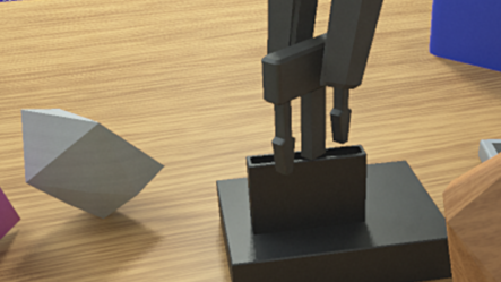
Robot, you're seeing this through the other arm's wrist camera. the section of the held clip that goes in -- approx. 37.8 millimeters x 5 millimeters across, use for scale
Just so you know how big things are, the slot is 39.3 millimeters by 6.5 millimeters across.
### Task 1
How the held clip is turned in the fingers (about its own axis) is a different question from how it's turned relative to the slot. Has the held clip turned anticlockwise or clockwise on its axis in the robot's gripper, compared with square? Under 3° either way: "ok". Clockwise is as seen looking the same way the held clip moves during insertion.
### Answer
clockwise
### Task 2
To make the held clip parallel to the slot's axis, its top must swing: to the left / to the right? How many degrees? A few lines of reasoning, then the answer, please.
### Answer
Lower end at (313, 155)
30 mm back along its center line: (313, 70)
If it were straight, that would be at (311, 70)
The difference has a component of 1.2 px to the right
At about 3.09 px/mm, that's 1.2 / 3.09 = 0.4 mm
Its top leans asin(0.4 / 30) = 1° that way, so its lower end points to the left
Final answer: 1° left
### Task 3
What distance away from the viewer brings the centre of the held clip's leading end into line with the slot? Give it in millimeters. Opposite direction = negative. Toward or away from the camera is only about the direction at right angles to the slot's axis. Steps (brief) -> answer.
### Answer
Lower end at (313, 155), slot at (306, 154)
Gap along the axis ≈ 0.3 mm
Pushed straight in, it lands at (313, 156)
Its miss has a component of 1.5 px toward the viewer
Scale that way ≈ 1.26 px/mm
Offset = 1.5 / 1.26 = 1.2 mm
Final answer: +1.2
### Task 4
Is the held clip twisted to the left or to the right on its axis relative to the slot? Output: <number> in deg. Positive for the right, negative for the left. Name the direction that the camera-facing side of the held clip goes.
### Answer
+39
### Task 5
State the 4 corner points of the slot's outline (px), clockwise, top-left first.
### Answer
(249, 156), (358, 145), (363, 153), (251, 164)
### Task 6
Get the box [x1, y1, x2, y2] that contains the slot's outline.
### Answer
[249, 145, 363, 164]
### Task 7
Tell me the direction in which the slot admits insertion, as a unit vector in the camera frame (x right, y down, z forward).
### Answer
[0.02, 0.82, 0.57]
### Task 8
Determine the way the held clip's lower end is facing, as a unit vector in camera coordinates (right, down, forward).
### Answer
[0.01, 0.82, 0.57]
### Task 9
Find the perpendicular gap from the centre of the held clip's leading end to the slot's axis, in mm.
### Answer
2.8
